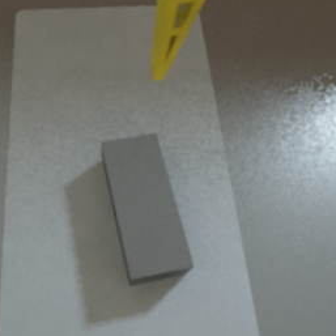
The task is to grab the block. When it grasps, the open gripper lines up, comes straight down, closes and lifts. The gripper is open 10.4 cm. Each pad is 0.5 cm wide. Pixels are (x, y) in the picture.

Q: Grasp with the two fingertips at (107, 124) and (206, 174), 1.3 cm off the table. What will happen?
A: It slips out as the fingers close.
